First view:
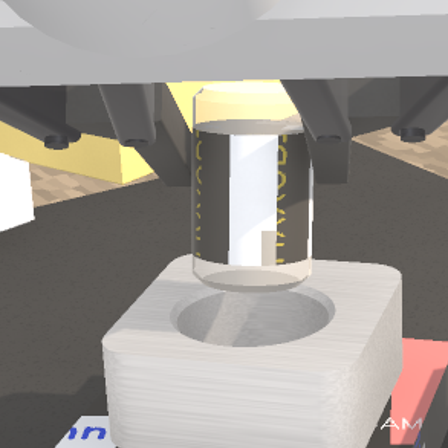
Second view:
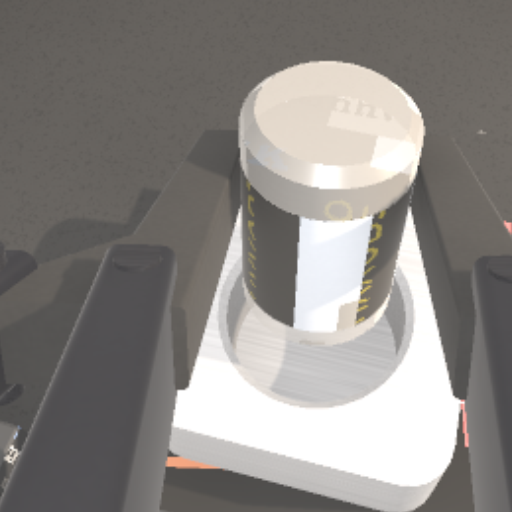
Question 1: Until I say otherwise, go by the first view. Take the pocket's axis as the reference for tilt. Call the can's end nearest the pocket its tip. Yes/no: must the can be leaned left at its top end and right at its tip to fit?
yes
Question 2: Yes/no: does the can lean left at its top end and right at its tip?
no
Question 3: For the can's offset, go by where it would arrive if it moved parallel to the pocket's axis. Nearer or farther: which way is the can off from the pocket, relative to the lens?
Farther
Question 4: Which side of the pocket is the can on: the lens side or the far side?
the far side
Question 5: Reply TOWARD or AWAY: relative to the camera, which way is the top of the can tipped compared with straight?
AWAY
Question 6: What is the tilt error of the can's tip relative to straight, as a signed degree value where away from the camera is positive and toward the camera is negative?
-9°
